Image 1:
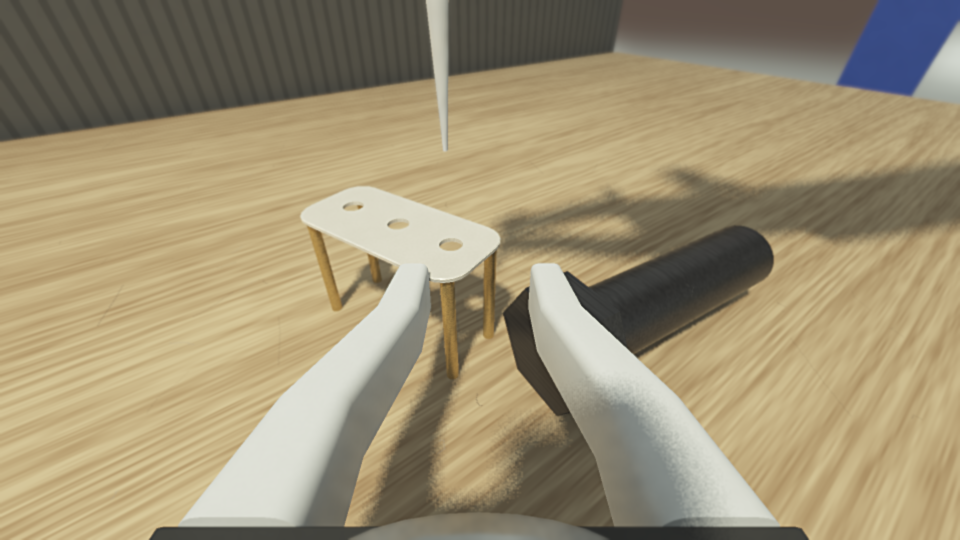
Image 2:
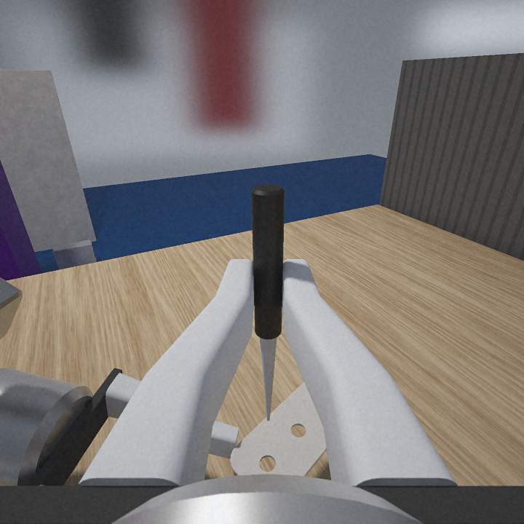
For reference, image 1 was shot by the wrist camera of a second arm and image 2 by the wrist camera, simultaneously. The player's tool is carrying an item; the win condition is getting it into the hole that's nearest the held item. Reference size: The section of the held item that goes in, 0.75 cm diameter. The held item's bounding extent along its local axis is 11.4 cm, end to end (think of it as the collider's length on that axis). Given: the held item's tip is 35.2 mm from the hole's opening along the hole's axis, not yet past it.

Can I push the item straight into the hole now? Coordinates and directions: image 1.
Yes. It's lined up and straight, so guide it straight in.
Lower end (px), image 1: (445, 150)
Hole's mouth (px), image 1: (450, 244)
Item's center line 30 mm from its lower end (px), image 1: (439, 41)
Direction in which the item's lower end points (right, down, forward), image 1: [0.00, 0.80, 0.60]
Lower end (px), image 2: (268, 419)
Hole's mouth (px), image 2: (267, 463)
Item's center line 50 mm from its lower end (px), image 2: (268, 339)
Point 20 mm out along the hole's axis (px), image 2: (267, 439)
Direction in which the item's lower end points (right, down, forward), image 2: [0.00, 0.88, 0.47]
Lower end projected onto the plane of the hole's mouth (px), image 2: (268, 462)
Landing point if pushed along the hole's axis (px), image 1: (450, 243)
